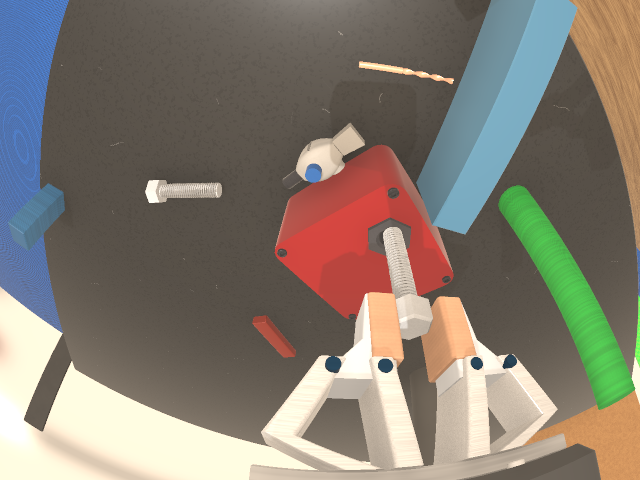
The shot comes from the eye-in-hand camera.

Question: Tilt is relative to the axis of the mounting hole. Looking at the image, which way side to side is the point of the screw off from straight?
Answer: Left
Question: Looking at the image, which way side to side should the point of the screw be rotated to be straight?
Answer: Right
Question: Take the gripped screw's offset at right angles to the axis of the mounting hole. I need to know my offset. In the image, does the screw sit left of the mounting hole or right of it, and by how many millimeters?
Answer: Right of it, 1.8 mm
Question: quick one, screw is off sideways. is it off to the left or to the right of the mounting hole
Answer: to the right
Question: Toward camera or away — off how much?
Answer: 3.8 mm toward the camera.
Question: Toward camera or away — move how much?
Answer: 3.8 mm away from the camera.
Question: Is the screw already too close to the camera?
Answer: Yes
